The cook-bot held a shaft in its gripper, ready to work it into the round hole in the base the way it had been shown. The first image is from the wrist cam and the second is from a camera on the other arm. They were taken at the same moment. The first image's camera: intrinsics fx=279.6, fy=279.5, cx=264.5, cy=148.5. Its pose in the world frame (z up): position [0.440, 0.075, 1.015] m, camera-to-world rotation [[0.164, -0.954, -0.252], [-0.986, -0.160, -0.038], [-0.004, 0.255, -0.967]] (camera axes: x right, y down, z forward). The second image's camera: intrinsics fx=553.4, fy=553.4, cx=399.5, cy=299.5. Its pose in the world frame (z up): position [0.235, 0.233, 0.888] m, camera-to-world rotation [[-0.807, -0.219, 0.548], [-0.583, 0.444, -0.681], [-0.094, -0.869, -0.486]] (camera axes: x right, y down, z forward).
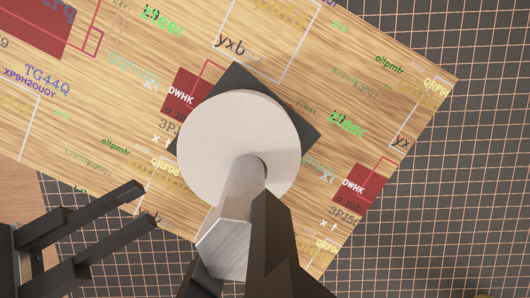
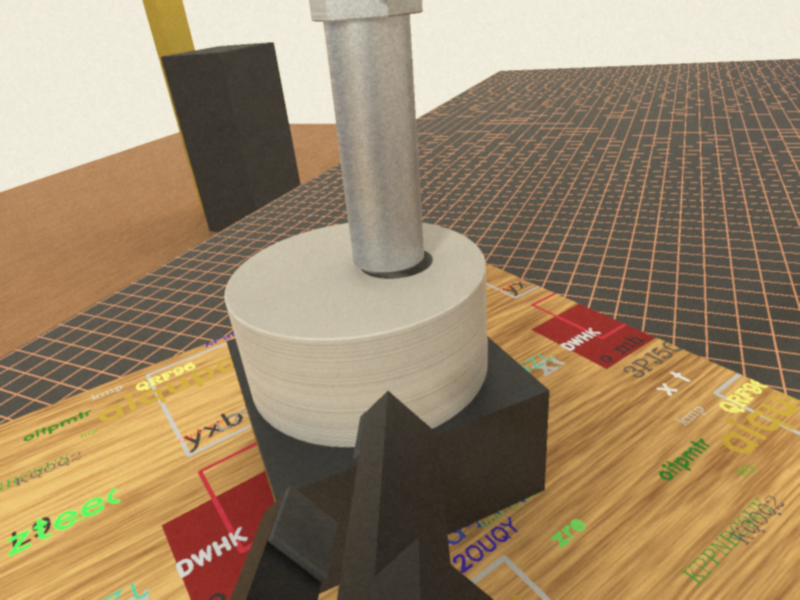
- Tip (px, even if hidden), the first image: [247, 169]
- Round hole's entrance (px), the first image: [250, 171]
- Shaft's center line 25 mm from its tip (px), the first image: [245, 181]
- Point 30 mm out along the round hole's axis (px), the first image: [247, 185]
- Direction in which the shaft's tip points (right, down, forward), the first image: [-0.01, -0.27, 0.96]
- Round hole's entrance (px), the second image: [396, 262]
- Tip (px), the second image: [389, 260]
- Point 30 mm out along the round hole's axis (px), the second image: [388, 190]
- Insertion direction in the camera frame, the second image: [0.09, 0.87, 0.49]
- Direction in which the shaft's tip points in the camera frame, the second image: [0.07, 0.87, 0.48]
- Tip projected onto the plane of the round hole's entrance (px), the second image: [389, 263]
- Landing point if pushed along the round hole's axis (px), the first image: [247, 169]
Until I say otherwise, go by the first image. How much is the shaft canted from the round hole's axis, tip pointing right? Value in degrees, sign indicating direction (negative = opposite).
-1.0
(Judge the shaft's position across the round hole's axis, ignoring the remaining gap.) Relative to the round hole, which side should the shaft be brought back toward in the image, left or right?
Right
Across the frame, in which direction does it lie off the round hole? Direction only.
left
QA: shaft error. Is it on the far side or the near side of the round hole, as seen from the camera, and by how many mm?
Near side, 1.8 mm
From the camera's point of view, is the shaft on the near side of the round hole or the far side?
The near side.
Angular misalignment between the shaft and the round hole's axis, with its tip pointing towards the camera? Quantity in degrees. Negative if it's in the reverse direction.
0.7
